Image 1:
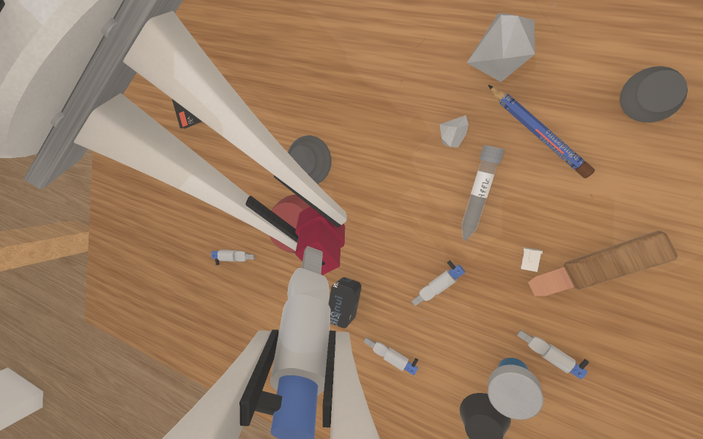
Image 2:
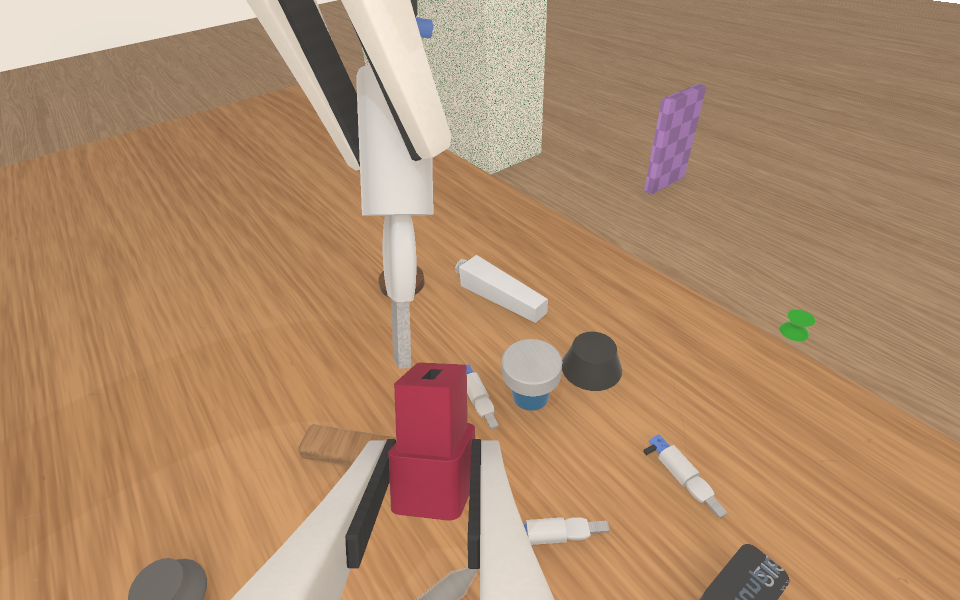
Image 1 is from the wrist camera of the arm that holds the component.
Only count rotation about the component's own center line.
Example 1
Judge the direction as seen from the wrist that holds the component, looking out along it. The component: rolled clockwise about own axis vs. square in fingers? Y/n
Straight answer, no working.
yes
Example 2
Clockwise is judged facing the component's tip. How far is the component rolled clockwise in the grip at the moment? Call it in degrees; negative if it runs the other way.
-25
